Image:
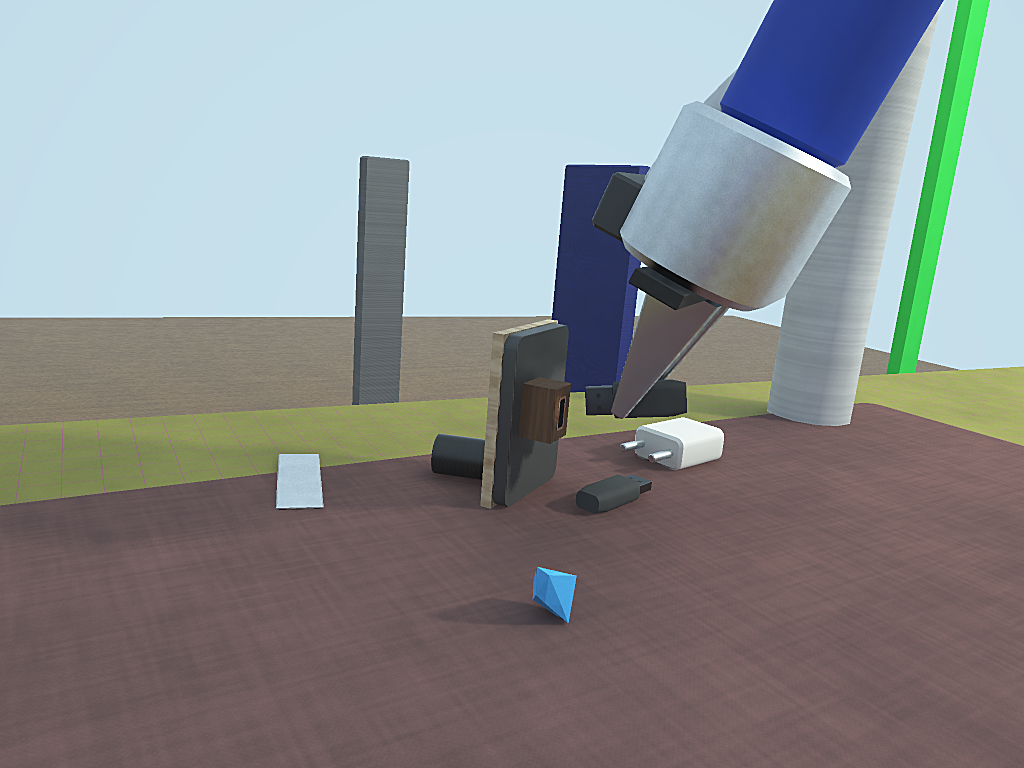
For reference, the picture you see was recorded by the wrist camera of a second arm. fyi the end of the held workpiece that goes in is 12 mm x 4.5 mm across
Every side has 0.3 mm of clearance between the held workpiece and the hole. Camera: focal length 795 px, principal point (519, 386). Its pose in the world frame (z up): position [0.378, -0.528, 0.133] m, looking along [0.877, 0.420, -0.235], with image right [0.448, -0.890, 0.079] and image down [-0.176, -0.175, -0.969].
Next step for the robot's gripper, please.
Swing the held workpiece's rear end 13° toward the bottom of the picture and 15° to the near side, pivoting on its tip. Move the held workpiece 7.3 mm toward the bottom of the picture and 4.3 mm to the near side. Then guide it straight in.

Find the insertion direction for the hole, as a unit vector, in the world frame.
[0.00, 1.00, 0.00]

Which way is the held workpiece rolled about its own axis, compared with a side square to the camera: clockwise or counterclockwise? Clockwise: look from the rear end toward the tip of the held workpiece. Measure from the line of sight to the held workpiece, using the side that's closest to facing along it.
Counterclockwise

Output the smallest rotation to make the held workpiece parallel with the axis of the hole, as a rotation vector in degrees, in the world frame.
[9, 0, -18]

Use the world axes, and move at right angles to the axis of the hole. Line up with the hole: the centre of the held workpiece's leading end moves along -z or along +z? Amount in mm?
-z, 5.9 mm

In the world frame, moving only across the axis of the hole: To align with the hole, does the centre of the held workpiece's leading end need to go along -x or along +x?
-x

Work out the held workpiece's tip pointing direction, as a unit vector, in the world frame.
[-0.31, 0.94, -0.15]
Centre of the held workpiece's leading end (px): (585, 400)
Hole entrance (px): (561, 413)
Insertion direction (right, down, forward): [-0.89, -0.17, 0.42]
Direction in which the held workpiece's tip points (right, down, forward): [-0.99, 0.04, 0.16]
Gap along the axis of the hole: 8.2 mm
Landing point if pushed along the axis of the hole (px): (568, 397)
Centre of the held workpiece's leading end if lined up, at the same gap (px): (579, 416)
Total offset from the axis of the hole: 8.4 mm
